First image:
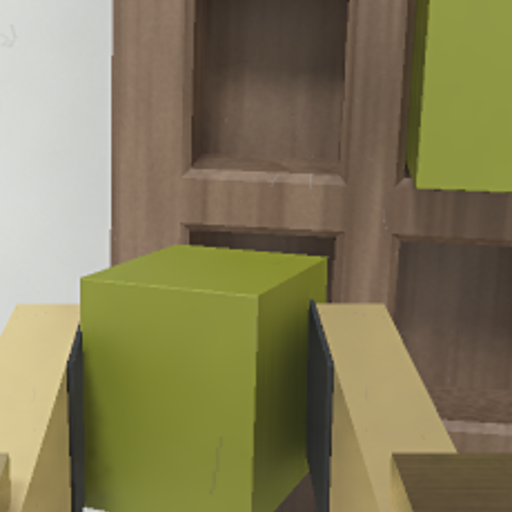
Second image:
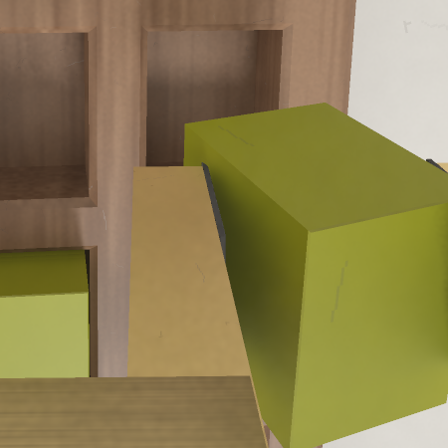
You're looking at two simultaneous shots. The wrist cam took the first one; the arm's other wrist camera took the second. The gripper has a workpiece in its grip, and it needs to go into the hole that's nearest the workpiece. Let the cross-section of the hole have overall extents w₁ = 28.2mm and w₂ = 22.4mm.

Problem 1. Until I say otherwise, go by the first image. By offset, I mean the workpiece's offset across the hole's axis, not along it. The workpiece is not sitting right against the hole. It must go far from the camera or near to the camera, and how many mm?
Far from the camera, by 4.4 mm.

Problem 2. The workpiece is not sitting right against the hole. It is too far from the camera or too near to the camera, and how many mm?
Too near to the camera, by 4.4 mm.

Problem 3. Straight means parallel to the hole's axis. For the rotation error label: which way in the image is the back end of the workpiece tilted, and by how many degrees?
Left, 16°

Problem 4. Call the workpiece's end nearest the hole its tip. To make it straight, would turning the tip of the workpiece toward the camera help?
Yes
